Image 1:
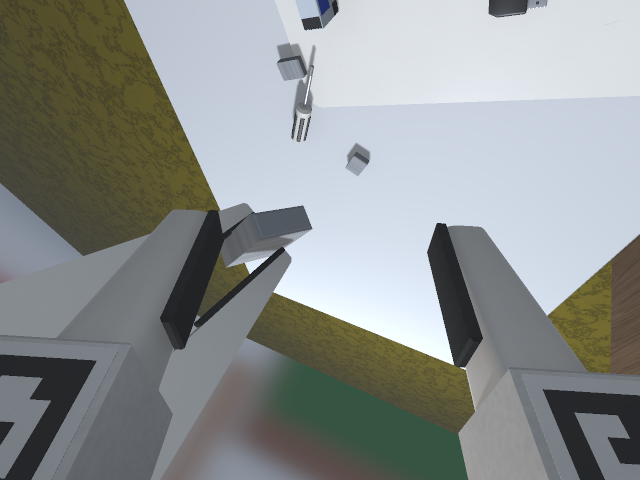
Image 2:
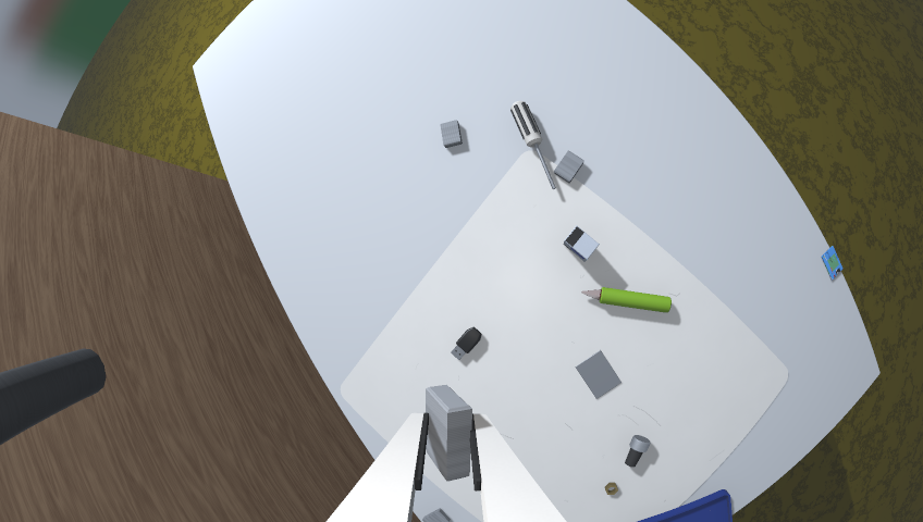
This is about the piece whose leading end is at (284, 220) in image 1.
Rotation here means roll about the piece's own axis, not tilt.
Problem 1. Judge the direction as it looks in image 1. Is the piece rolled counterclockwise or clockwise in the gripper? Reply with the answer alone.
Clockwise
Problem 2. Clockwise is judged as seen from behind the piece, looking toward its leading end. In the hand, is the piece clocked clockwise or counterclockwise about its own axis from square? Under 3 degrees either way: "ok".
Counterclockwise
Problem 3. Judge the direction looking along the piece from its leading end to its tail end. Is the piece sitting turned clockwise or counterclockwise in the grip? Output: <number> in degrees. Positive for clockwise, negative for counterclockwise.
23
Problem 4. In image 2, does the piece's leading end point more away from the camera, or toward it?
Away
